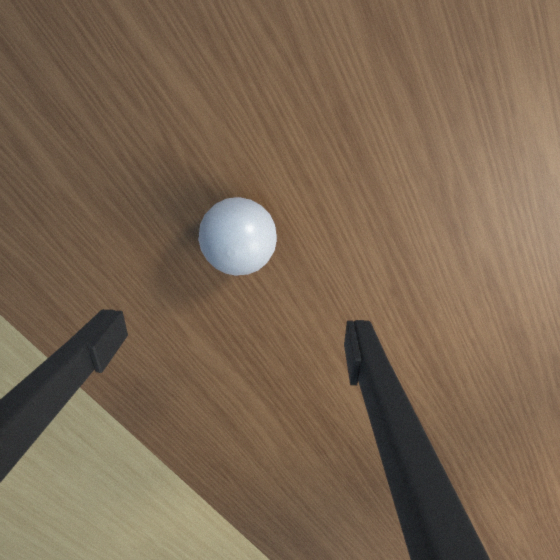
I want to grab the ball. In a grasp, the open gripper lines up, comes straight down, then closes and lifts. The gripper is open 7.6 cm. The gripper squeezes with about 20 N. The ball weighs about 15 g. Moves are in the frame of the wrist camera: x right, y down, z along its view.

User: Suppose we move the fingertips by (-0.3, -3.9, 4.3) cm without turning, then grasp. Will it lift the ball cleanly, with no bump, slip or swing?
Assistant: Yes
